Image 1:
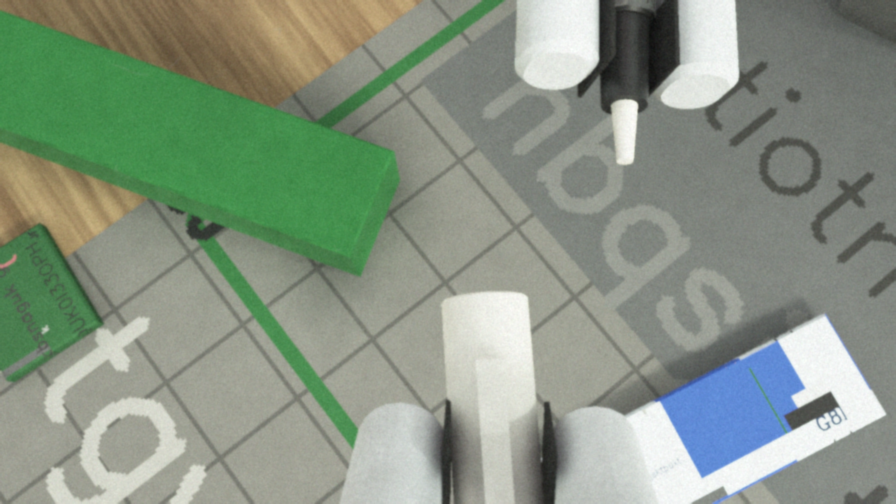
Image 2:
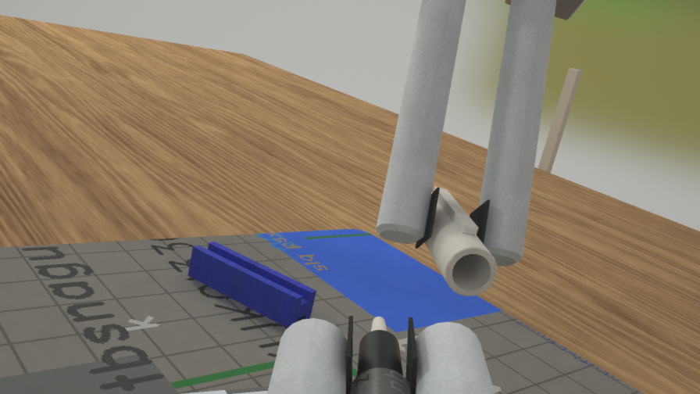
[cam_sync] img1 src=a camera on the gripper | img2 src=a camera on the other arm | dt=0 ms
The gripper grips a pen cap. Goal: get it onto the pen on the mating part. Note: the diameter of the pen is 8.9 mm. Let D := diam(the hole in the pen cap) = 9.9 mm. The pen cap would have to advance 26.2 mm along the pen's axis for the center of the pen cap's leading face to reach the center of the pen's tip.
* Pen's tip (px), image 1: (624, 161)
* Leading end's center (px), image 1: (484, 299)
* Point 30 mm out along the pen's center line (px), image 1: (626, 336)
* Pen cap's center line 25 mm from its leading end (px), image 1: (496, 465)
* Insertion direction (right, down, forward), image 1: [0.05, -0.96, 0.29]
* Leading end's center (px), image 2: (471, 272)
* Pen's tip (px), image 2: (378, 322)
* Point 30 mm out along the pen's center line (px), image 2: (377, 264)
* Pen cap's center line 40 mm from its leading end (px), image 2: (437, 221)
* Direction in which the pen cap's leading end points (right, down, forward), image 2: [0.09, 0.28, -0.95]
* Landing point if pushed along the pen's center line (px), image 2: (488, 324)
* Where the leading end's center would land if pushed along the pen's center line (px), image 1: (490, 143)

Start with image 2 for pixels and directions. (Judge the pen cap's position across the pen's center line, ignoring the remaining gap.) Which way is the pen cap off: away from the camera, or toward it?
away

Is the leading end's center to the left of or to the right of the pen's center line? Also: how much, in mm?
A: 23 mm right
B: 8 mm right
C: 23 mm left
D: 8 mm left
A

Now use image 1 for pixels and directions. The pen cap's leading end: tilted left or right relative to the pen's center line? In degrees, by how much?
Left, 6 degrees
